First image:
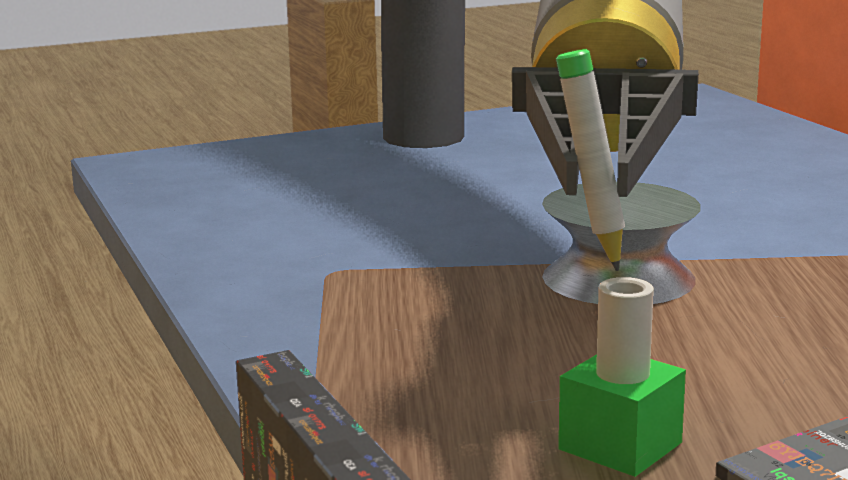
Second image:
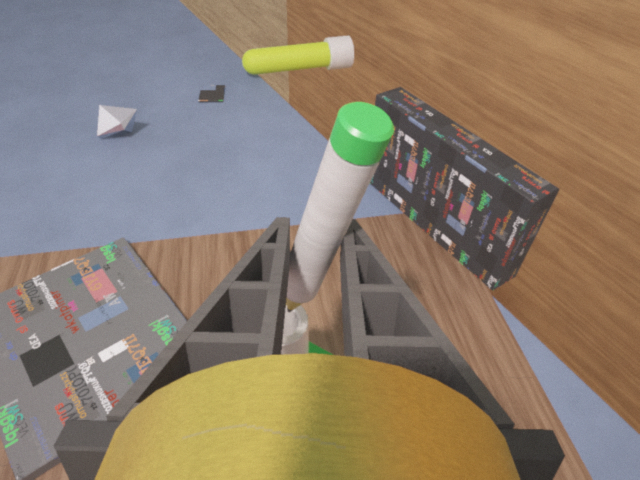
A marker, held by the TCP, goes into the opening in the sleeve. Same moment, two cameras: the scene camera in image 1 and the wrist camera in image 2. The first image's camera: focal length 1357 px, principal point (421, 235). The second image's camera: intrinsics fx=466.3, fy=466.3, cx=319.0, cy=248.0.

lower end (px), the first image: (617, 270)
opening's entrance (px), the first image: (626, 286)
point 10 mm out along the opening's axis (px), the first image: (626, 264)
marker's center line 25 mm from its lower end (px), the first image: (605, 214)
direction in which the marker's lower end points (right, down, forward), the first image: [0.22, 0.96, 0.19]
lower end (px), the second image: (289, 311)
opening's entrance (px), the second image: (280, 320)
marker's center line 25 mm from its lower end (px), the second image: (303, 276)
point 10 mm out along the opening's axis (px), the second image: (279, 305)
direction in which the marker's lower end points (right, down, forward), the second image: [-0.25, 0.59, 0.77]
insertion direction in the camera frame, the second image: [-0.02, 0.69, 0.72]
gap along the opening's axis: 7.1 mm
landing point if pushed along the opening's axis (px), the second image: (289, 321)
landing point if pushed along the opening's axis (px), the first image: (616, 286)
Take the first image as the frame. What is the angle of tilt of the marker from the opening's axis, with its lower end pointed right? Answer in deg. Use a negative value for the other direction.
13
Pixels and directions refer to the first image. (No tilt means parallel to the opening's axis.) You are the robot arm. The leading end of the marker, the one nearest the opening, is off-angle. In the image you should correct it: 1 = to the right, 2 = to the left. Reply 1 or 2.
2
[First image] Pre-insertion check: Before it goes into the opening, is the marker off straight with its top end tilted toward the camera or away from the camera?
Its top end is tilted 6° away from the camera.
